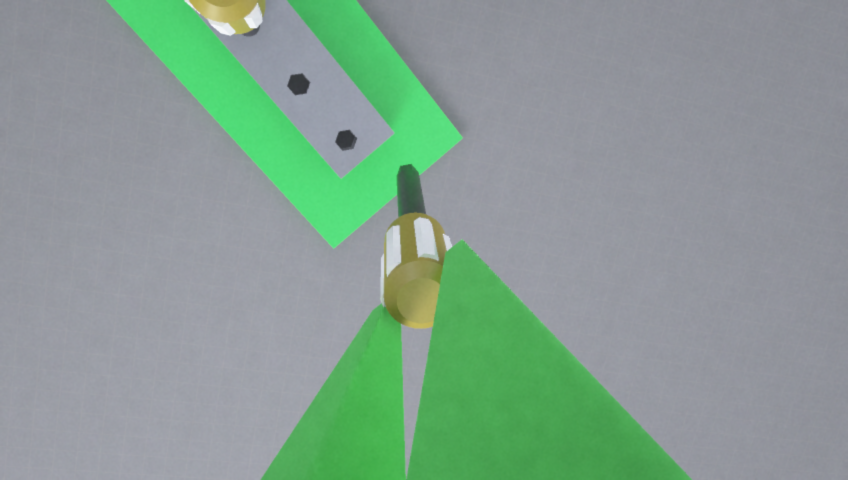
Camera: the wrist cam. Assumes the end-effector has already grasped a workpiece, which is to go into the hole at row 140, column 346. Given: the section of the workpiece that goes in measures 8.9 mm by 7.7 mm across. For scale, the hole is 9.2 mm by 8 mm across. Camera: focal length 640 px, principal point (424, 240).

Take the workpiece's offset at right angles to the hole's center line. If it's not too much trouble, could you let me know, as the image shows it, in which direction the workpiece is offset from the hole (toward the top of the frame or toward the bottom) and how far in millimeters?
Toward the bottom of the frame, 12.0 mm
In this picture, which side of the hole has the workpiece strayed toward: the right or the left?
It has strayed toward the right.
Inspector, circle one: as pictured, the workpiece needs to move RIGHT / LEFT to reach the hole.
Left
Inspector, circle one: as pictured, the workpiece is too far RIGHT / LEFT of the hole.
Right
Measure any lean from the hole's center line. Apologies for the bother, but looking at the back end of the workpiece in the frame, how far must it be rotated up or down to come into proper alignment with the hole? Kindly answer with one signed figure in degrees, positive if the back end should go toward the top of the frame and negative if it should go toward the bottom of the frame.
+7.5°
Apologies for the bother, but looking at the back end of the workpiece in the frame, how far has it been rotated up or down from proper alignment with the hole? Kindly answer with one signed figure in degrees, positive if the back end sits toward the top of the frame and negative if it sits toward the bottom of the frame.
-7.5°
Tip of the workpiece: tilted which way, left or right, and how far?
8.4° to the right
